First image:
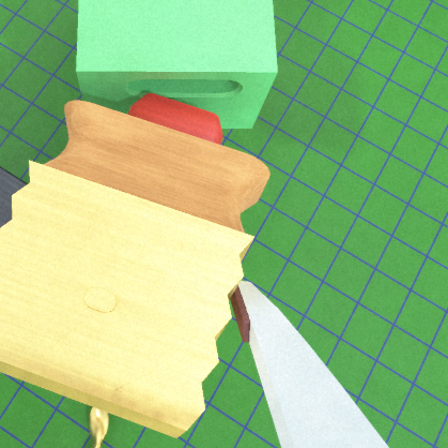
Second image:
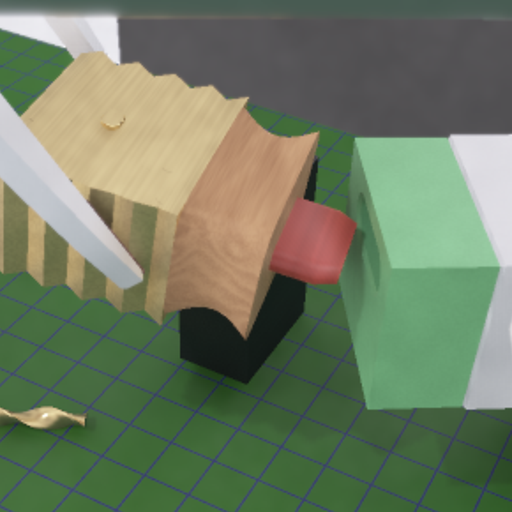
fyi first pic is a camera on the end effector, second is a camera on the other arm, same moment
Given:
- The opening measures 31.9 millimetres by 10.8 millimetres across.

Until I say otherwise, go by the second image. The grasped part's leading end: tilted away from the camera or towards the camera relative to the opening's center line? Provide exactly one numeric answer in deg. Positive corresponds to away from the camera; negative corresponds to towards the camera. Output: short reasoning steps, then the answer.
If it were straight, the grasped part would be seen about 80° from end-on
It's seen about 91° from end-on
Its rear end leans 91 - 80 = 11° away from the camera, so its leading end points towards the camera
Final answer: -11

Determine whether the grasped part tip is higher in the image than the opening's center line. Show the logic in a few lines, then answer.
Leading end at [347, 253], opening at [367, 243]
Gap along the axis ≈ 4.6 mm
Pushed straight in, it lands at [365, 252]
Its miss has a component of 9.7 px down in the image
Scale that way ≈ 4.12 px/mm
Offset = 9.7 / 4.12 = 2.4 mm
Final answer: no

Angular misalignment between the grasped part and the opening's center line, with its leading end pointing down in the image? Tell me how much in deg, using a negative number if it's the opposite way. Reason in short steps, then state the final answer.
Leading end at [347, 253]
50 mm back along its center line: [156, 191]
If it were straight, that would be at [144, 256]
The difference has a component of 65.7 px up in the image
At about 4.14 px/mm, that's 65.7 / 4.14 = 15.9 mm
Its rear end leans asin(15.9 / 50) = 19° that way, so its leading end points down in the image
Final answer: 19

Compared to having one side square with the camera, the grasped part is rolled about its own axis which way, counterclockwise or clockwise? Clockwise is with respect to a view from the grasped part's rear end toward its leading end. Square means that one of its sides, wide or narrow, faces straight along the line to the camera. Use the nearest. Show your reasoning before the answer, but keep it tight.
Across its leading end, its midline runs from [344, 262] to [350, 244]
Square to the camera, that would run from [343, 264] to [351, 242]
So it's rolled about 35° clockwise
Final answer: clockwise

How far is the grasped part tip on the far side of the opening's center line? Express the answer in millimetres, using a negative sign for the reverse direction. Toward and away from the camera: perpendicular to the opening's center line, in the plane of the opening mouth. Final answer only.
2.3

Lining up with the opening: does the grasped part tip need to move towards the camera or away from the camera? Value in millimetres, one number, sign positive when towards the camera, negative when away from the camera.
2.3
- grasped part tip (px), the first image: [181, 107]
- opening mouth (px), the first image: [183, 88]
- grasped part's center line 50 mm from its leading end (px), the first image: [121, 266]
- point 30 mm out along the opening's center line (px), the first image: [185, 190]
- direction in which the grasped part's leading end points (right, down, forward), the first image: [0.32, -0.83, 0.45]
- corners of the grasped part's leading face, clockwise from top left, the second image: [358, 219], [353, 237], [335, 288], [341, 270]
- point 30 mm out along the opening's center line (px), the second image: [245, 244]
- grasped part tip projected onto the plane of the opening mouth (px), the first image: [181, 93]

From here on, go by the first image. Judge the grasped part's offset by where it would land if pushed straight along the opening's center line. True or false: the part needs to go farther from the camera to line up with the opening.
False

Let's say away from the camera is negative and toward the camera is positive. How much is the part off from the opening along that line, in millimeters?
-3.2 mm
